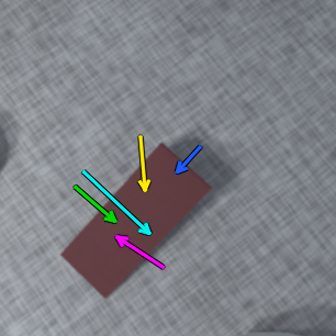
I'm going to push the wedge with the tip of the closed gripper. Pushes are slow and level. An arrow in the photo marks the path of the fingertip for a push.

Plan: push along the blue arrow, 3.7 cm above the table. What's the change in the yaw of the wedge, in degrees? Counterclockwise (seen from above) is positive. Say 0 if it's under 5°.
0
